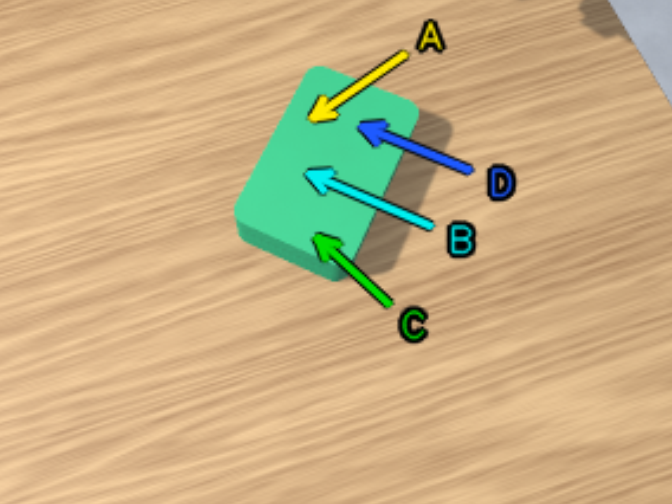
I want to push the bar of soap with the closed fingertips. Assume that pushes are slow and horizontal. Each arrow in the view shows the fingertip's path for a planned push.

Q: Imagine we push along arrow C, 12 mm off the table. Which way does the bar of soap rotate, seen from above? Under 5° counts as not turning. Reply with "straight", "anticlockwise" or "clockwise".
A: clockwise
